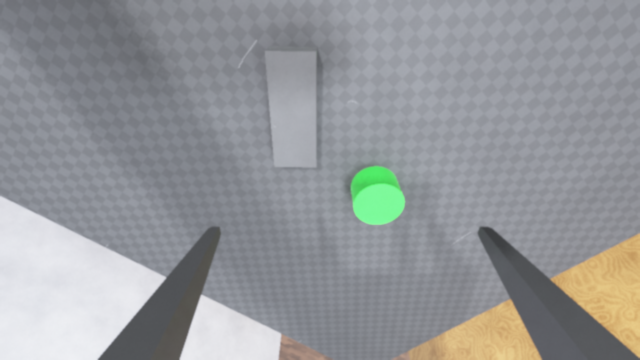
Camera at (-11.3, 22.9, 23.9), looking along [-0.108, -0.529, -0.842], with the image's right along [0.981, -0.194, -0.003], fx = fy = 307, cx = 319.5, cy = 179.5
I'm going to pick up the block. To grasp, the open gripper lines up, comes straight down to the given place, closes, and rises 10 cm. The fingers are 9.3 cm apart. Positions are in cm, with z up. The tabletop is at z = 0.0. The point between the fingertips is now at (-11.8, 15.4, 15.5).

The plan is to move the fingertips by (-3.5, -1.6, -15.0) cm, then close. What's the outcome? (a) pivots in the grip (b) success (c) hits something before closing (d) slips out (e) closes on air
b

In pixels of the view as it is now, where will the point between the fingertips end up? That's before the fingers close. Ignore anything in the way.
(295, 125)

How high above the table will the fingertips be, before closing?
0.5 cm

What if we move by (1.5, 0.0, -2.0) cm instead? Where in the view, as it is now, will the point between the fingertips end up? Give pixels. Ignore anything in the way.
(381, 192)

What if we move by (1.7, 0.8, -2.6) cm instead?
(383, 166)
